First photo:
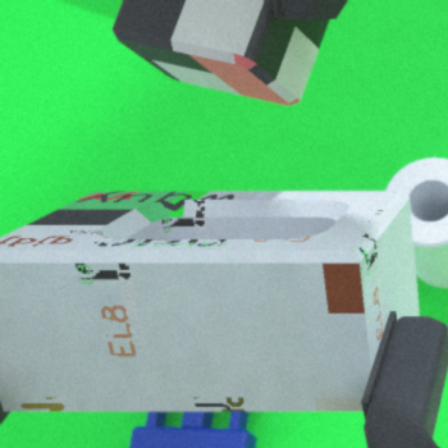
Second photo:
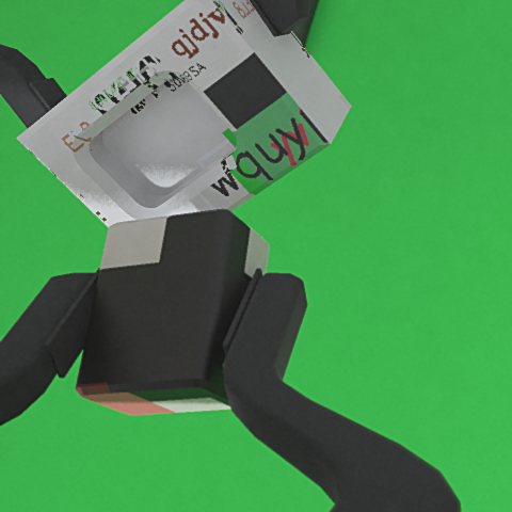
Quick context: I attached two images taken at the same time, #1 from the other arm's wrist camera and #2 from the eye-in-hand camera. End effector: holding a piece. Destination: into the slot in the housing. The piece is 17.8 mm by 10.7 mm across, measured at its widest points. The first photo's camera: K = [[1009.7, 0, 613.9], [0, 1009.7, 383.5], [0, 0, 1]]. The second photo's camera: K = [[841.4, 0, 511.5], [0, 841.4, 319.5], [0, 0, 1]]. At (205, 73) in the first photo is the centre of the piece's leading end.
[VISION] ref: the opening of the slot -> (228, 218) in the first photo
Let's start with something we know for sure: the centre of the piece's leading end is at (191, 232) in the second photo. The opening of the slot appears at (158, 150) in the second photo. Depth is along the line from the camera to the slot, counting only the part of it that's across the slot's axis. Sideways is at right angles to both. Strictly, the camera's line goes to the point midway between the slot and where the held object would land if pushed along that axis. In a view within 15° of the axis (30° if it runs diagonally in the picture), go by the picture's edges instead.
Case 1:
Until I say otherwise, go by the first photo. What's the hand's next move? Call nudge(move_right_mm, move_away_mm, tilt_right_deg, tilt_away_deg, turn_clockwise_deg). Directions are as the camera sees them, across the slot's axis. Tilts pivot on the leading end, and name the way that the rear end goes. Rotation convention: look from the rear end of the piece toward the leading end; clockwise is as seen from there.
nudge(0.1, -9.7, -27, -22, -20)
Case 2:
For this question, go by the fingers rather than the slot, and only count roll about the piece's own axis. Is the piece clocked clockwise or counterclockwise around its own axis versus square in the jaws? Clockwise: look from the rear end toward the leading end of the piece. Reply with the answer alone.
counterclockwise
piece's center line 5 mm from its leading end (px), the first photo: (221, 29)
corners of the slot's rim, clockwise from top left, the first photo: (105, 235), (158, 203), (339, 203), (307, 235)
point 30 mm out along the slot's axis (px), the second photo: (53, 259)
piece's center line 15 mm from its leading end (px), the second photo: (172, 342)
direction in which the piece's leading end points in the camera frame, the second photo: [0.01, -0.93, 0.36]
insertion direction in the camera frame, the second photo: [0.03, -0.56, 0.83]
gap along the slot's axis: 13 mm
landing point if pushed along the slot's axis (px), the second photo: (223, 188)
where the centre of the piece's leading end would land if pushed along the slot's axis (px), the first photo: (224, 197)
